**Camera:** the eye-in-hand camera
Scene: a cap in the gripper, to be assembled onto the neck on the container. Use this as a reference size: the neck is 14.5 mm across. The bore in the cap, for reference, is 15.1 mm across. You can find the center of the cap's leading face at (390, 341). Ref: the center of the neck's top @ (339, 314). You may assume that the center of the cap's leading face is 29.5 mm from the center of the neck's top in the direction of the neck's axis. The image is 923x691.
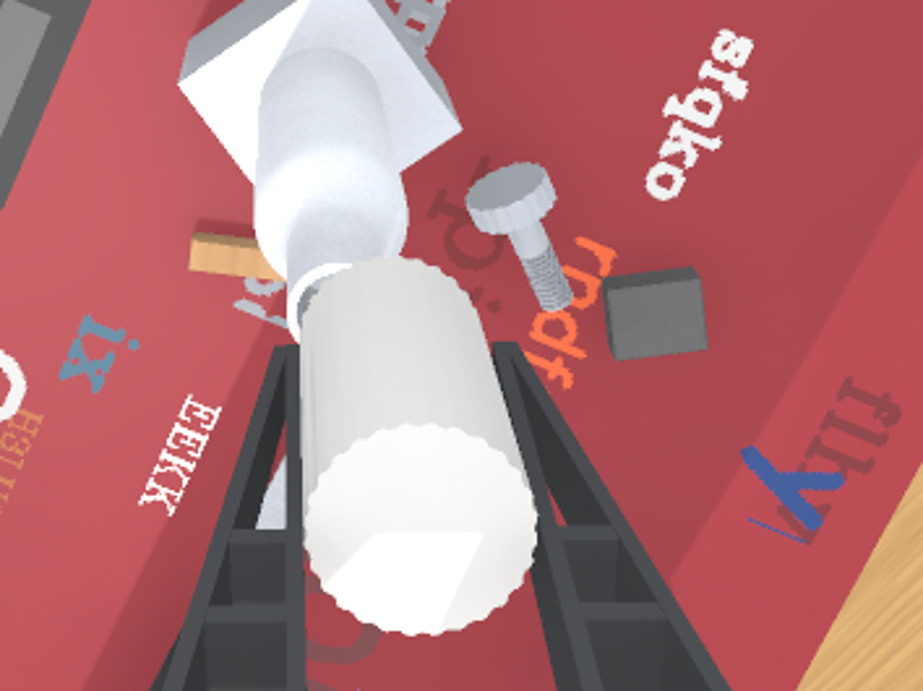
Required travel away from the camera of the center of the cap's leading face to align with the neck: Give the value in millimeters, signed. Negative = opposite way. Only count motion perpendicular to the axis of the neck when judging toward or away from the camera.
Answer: +12.2

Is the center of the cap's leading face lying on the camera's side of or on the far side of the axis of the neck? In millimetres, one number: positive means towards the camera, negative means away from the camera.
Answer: +12.2

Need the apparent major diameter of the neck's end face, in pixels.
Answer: 106 px

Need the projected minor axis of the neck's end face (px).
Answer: 99 px

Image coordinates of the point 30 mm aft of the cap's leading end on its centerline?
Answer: (420, 530)

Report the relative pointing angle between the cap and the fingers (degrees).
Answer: 7°

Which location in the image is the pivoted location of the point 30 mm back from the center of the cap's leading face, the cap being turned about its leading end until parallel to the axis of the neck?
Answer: (421, 526)

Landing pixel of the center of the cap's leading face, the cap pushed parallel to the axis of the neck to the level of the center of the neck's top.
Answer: (370, 224)
